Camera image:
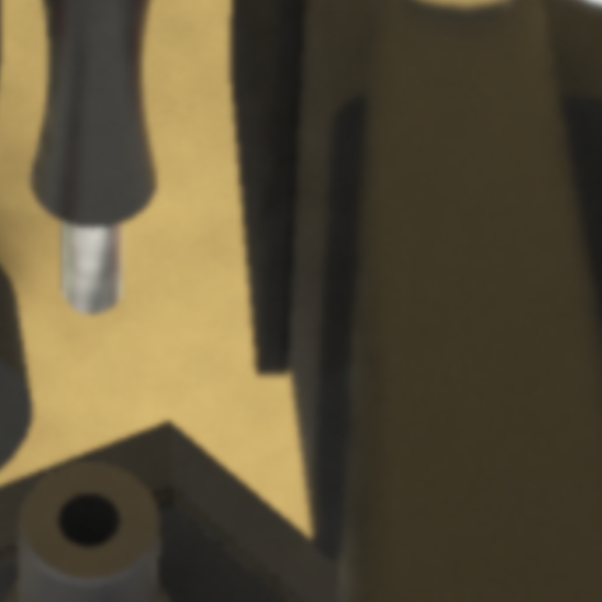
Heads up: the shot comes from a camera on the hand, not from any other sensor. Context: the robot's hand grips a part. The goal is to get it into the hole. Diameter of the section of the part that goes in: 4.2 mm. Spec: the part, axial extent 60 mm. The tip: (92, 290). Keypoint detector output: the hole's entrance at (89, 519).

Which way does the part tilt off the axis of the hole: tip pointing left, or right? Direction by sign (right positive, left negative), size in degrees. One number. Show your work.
Tip at (92, 290)
20 mm back along its center line: (95, 94)
If it were straight, that would be at (95, 94)
The difference has a component of 0.0 px left
At about 15.62 px/mm, that's 0.0 / 15.62 = 0.0 mm
Its tail end leans asin(0.0 / 20) = 0° that way
Answer: 0
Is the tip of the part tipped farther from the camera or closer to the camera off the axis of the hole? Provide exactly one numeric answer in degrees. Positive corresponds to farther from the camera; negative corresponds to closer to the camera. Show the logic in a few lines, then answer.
Tip at (92, 290)
20 mm back along its center line: (95, 94)
If it were straight, that would be at (95, 94)
The difference has a component of 0.0 px farther from the camera
At about 11.59 px/mm, that's 0.0 / 11.59 = 0.0 mm
Its tail end leans asin(0.0 / 20) = 0° that way
Answer: 0
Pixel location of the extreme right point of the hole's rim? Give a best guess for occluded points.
(120, 520)
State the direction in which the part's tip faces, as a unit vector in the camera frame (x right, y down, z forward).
[-0.01, 0.76, 0.65]
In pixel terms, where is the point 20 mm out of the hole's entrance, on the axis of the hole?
(91, 360)
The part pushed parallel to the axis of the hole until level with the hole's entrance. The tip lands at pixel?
(89, 519)
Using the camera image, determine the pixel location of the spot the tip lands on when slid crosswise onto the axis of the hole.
(92, 290)
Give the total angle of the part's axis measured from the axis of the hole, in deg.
0°
